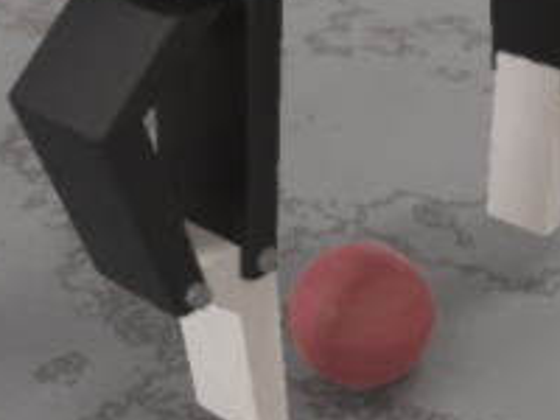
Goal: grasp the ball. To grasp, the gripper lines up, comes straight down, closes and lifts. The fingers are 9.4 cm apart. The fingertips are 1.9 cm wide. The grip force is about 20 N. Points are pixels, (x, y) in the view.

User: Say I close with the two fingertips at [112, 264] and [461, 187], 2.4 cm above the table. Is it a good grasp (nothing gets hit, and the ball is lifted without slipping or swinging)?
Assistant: No
